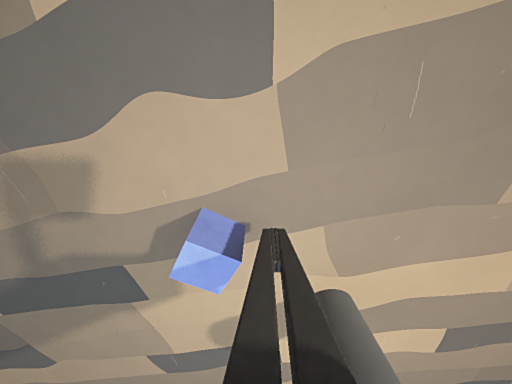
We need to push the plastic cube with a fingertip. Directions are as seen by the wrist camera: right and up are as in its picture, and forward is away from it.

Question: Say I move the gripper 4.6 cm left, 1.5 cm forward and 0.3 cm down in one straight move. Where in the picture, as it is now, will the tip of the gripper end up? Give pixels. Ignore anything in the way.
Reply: (213, 231)

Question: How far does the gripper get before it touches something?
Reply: About 1.9 cm

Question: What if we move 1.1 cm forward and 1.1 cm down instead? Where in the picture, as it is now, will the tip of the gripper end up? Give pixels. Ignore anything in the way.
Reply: (272, 244)

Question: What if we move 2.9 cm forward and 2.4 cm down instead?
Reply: (270, 253)

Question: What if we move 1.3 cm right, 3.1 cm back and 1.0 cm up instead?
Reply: (301, 226)

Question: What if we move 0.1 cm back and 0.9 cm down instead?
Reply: (273, 245)

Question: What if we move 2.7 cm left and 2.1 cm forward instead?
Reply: (238, 227)
